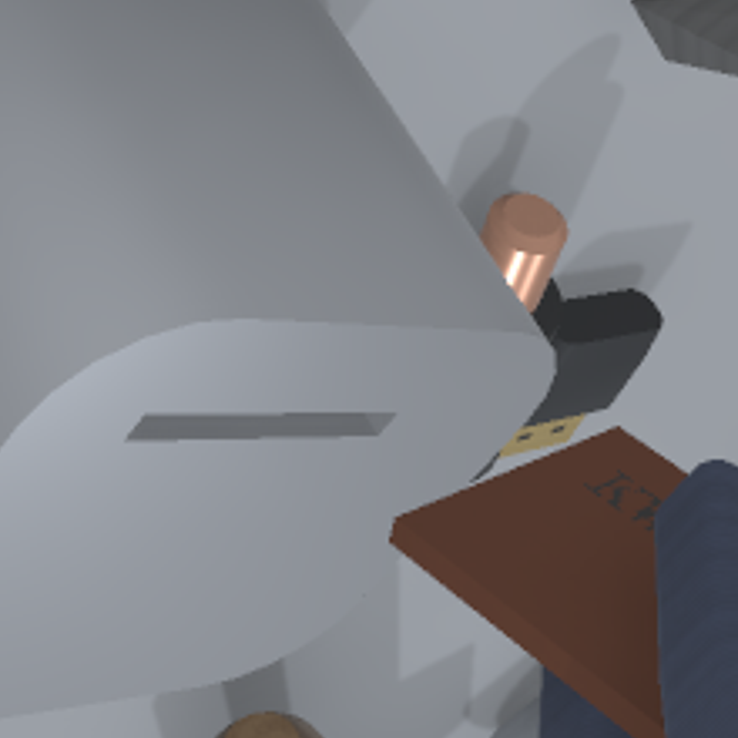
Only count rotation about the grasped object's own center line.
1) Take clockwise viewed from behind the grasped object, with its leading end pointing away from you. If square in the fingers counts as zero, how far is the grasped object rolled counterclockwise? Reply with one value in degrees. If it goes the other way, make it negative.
+13
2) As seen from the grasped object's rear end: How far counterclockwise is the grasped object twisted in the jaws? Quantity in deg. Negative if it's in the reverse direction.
+13
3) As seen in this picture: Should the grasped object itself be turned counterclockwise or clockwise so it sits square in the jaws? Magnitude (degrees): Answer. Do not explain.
13° clockwise
